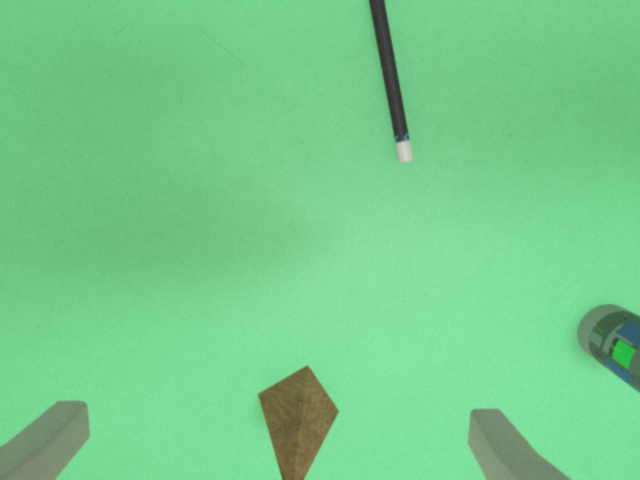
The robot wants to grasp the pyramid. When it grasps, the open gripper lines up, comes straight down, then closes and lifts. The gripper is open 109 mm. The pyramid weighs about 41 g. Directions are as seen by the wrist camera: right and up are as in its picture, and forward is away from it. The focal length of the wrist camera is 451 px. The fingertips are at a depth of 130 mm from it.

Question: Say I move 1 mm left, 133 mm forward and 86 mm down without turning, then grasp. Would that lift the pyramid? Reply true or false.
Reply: true

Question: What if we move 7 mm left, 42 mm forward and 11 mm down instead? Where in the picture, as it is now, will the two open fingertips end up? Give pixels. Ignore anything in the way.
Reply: (128, 405) and (415, 410)

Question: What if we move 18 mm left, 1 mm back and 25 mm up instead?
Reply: (23, 334) and (406, 342)

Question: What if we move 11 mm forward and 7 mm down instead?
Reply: (106, 429) and (457, 436)

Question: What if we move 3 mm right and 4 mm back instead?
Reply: (93, 426) and (485, 433)

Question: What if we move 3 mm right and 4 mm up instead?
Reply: (97, 405) and (477, 412)

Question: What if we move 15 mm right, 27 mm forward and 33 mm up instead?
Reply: (171, 293) and (486, 300)
